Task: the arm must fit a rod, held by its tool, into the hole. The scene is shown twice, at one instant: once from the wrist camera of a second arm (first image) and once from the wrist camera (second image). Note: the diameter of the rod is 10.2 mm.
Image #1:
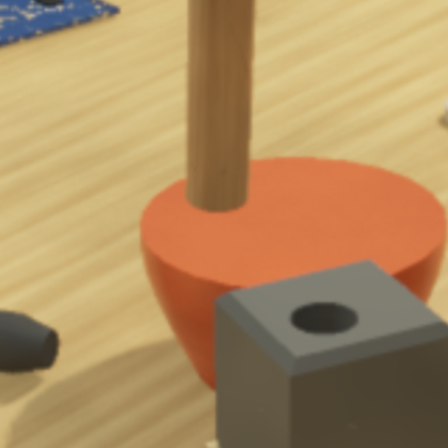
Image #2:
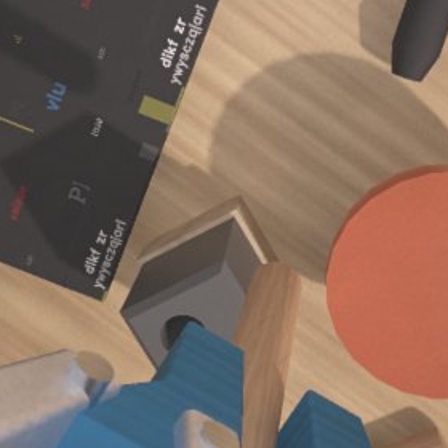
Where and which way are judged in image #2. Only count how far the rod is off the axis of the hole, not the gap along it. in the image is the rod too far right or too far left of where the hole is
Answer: too far right
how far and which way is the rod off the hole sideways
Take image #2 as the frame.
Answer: 16.9 mm right
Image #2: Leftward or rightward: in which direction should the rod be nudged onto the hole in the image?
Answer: Leftward
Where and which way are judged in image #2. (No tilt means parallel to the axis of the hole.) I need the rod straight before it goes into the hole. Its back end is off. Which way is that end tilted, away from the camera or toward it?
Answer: Away from the camera.
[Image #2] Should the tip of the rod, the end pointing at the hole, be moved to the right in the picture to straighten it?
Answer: No
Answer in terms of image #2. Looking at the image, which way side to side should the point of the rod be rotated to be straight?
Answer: Left
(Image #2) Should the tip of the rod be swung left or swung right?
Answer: It should be swung left.
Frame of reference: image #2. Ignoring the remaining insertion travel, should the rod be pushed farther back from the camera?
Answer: Yes.
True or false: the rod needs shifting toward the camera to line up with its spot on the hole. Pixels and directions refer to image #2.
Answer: False
